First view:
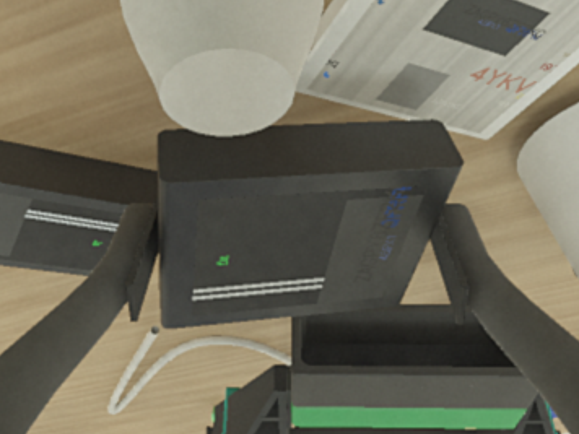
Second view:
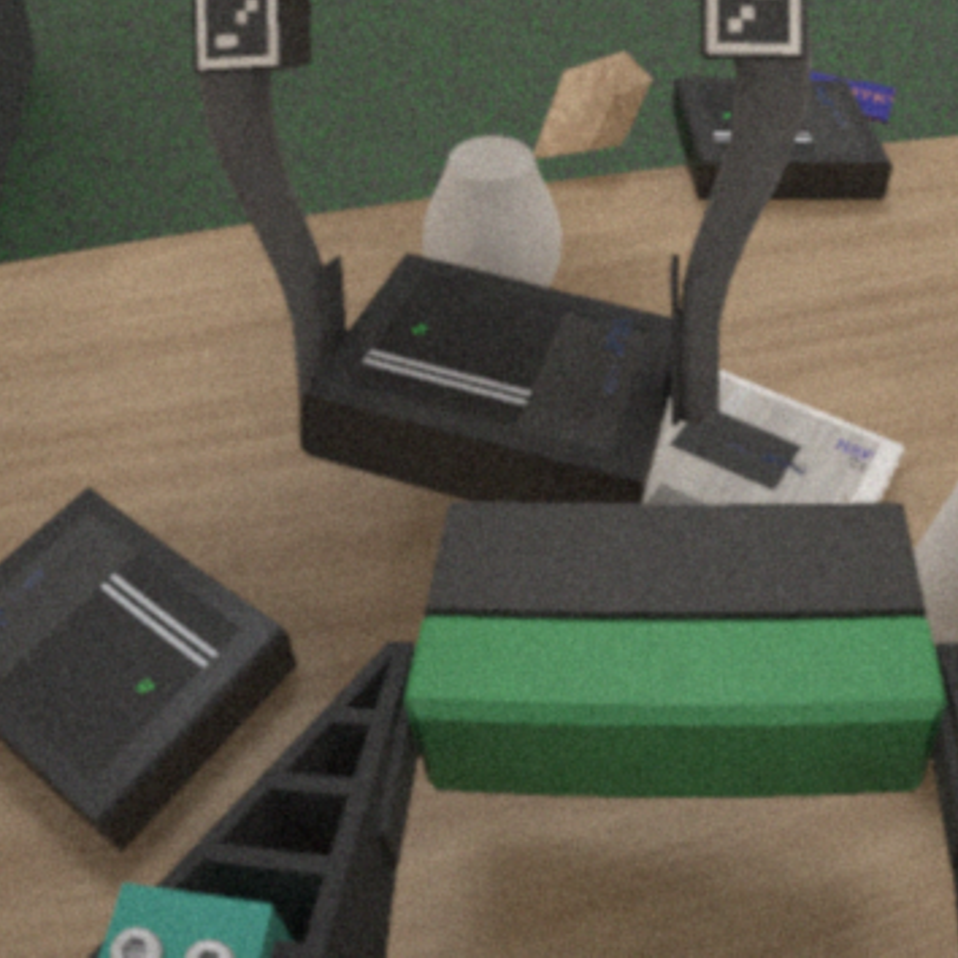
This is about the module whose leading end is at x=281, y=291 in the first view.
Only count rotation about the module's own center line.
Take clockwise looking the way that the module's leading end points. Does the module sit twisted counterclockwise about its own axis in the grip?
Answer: yes
